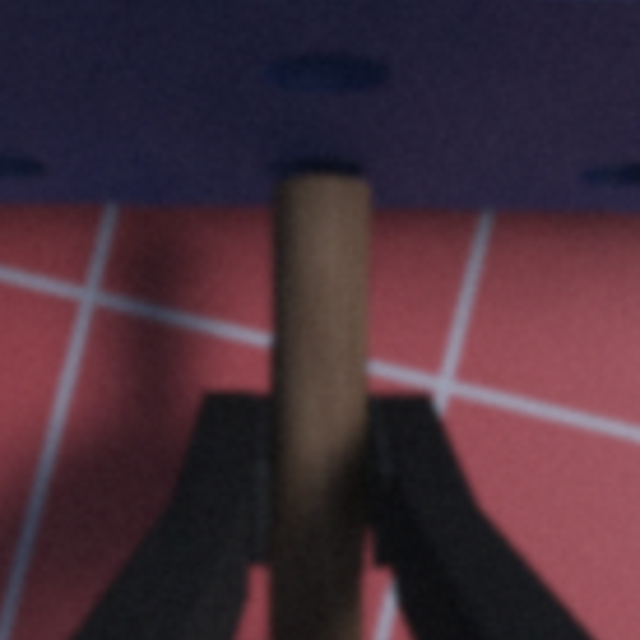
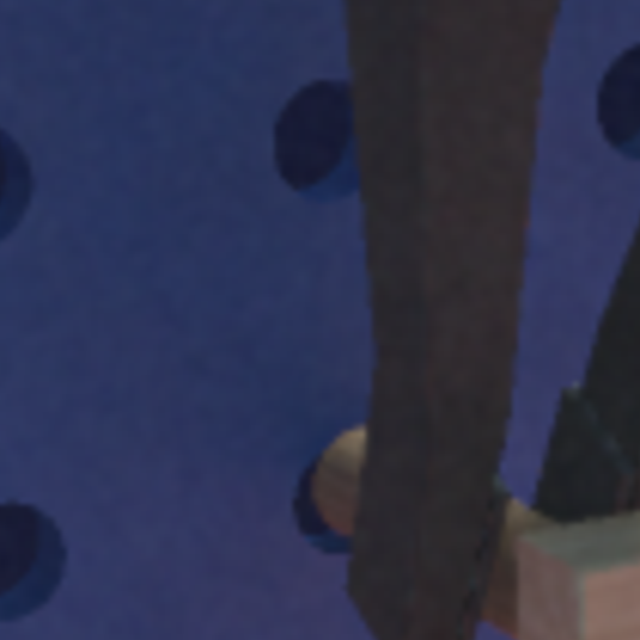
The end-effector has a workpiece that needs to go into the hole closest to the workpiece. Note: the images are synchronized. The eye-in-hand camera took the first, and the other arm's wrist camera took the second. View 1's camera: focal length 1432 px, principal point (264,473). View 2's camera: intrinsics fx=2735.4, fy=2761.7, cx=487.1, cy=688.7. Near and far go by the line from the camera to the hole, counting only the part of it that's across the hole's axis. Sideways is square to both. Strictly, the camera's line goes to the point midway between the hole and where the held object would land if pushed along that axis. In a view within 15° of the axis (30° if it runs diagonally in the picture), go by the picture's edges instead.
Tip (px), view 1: (321,188)
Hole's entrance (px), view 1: (313,170)
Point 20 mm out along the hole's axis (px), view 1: (311,338)
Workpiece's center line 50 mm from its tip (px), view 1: (315,616)
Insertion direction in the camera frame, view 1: [0.01, -1.00, 0.03]
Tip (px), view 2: (363,481)
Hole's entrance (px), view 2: (346,499)
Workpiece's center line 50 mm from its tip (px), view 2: (603,620)
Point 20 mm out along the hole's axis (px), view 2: (431,550)
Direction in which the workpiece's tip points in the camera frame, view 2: [-0.47, -0.31, 0.83]
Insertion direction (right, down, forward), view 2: [-0.47, -0.31, 0.83]
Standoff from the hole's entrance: 2.6 mm
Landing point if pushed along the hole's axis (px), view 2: (352,474)
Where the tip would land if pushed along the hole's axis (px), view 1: (321,165)
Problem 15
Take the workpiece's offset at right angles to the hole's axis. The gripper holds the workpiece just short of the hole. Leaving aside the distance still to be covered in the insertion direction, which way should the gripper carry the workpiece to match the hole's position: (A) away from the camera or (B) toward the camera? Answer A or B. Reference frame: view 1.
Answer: A
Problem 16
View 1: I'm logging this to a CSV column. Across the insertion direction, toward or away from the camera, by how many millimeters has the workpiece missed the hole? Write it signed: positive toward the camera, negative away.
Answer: 2.5
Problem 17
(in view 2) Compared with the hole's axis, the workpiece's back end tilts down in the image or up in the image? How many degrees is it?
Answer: 0°
